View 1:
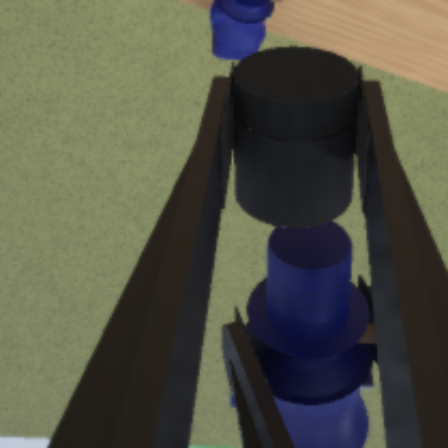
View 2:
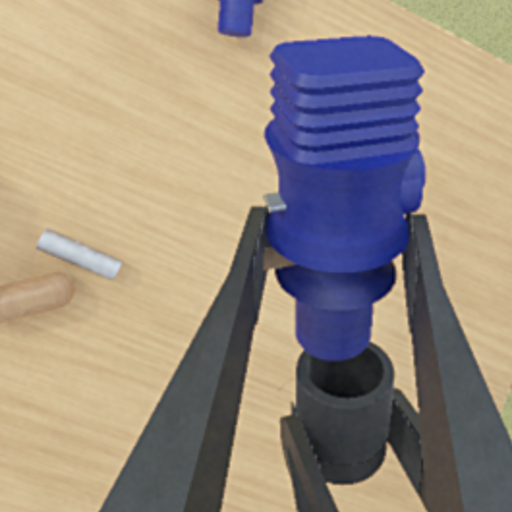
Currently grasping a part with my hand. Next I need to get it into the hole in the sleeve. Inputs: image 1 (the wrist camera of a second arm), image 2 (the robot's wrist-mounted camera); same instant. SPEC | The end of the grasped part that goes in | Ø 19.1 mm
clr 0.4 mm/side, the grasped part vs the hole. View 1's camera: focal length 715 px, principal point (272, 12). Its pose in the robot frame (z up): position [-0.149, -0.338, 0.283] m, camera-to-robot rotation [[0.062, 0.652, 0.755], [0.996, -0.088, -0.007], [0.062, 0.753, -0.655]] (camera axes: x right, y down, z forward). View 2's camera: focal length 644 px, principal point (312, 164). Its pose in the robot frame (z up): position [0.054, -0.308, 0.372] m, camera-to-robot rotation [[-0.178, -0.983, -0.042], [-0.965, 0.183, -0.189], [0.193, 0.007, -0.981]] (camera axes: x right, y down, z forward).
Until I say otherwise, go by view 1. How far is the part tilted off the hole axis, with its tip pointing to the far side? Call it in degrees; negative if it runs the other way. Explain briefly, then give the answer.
Tip at (310, 241)
50 mm back along its center line: (304, 403)
If it were straight, that would be at (304, 403)
The difference has a component of 0.0 px to the near side
At about 3.52 px/mm, that's 0.0 / 3.52 = 0.0 mm
Its rear end leans asin(0.0 / 50) = 0° that way
Answer: 0
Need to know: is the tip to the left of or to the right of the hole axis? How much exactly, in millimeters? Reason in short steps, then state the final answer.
Tip at (310, 241), hole at (293, 191)
Gap along the axis ≈ 13.0 mm
Pushed straight in, it lands at (311, 192)
Its miss has a component of 18.4 px right
Scale that way ≈ 4.63 px/mm
Offset = 18.4 / 4.63 = 4.0 mm
Answer: right, 4.0 mm
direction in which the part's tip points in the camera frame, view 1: [0.01, -0.93, -0.37]
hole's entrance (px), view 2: (345, 368)
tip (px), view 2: (332, 333)
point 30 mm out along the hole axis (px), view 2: (350, 274)
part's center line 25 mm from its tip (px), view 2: (336, 250)
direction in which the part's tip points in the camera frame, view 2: [-0.02, 0.88, 0.47]
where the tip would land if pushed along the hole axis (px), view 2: (331, 372)
